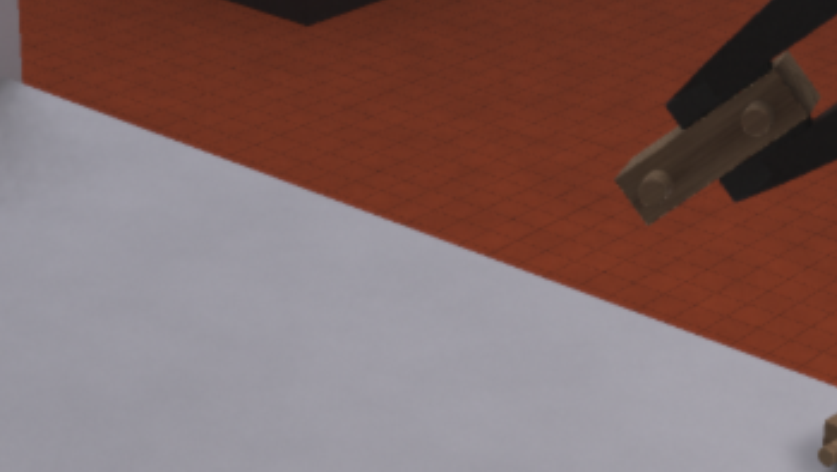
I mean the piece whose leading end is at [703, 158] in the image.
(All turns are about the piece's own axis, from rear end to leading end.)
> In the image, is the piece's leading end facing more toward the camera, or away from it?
toward
